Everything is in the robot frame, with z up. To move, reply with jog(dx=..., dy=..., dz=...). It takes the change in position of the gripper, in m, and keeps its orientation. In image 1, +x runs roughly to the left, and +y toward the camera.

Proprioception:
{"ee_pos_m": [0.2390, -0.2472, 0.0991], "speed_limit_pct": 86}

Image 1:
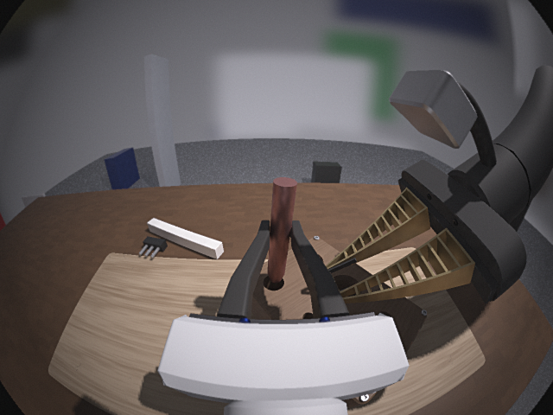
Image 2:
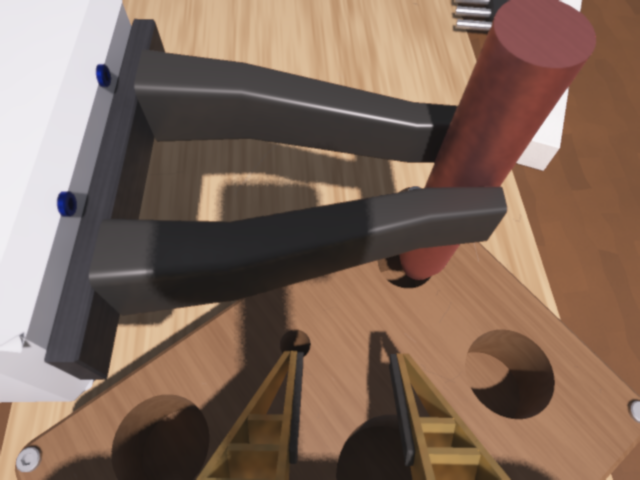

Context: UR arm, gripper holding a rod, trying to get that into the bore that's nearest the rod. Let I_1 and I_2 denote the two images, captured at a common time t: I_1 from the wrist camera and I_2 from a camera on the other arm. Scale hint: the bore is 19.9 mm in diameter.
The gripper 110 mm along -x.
jog(dx=-0.1100, dy=0.0000, dz=0.0000)
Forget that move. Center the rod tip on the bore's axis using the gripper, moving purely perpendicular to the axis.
jog(dx=0.0021, dy=0.0033, dz=0.0000)
